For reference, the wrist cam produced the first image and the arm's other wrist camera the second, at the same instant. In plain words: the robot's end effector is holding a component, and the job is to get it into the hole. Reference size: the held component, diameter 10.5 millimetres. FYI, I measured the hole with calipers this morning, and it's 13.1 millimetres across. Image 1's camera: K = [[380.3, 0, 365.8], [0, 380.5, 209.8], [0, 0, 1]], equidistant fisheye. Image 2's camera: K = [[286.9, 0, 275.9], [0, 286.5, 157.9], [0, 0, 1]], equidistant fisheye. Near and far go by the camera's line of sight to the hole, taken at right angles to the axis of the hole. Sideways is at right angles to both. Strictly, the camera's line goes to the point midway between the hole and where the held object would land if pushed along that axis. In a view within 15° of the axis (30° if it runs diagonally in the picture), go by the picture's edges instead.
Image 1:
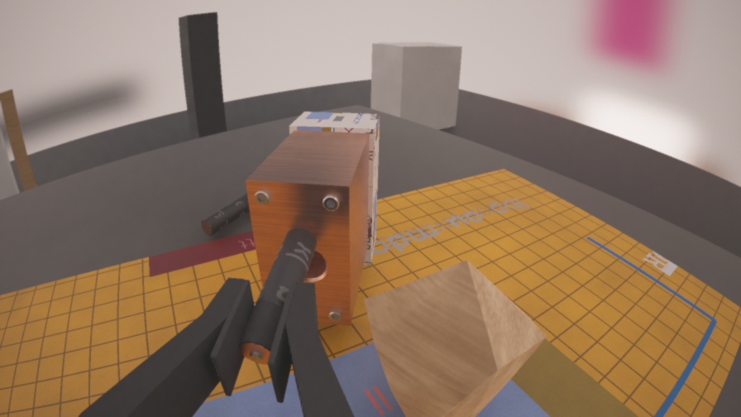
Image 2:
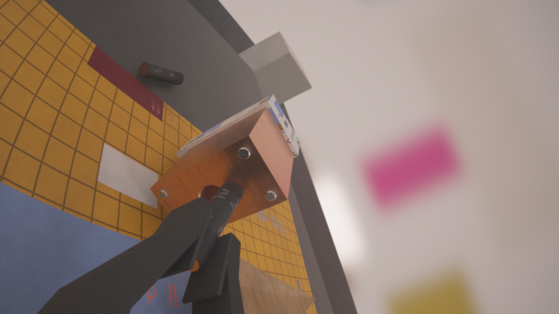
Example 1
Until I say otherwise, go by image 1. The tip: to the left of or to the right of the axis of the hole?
left
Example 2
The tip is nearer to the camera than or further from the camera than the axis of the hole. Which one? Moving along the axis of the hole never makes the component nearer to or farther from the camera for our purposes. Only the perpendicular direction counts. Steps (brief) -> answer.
Image 1: tip at (301,240), hole at (307,265)
Image 2: tip at (232,191), hole at (213,198)
Let g be the gap along the axis, d the offset away from image 1's camera, and s the offset to the right in image 1
s ≈ -5.1 mm
In image 1 it looks -6.7 mm out along the axis: 0.65 g + 0.76 d + 0.02 s = -6.7
In image 2 it looks 5.5 mm across the axis (right is positive): -0.8 d + 0.6 s = 5.5
Solving: g = 2.4 mm, d = -10.7 mm
=> nearer
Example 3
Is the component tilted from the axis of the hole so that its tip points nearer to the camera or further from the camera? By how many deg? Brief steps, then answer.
Tip at (301,240)
30 mm back along its center line: (273,311)
If it were straight, that would be at (272,301)
The difference has a component of 9.3 px further from the camera
At about 2.48 px/mm, that's 9.3 / 2.48 = 3.8 mm
Its back end leans asin(3.8 / 30) = 7° that way, so its tip points nearer to the camera
=> nearer, 7°
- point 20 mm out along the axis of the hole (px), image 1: (291,303)
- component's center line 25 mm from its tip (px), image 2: (209,226)
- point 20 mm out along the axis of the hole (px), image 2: (199,223)
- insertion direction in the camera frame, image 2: [0.11, -0.39, 0.92]
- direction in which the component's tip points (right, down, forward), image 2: [0.22, -0.43, 0.87]
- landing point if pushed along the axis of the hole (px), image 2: (233,188)
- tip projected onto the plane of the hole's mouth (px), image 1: (303,236)
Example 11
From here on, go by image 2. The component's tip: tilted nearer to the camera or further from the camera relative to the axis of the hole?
nearer
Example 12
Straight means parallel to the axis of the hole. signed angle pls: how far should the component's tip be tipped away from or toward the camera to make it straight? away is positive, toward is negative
+6°
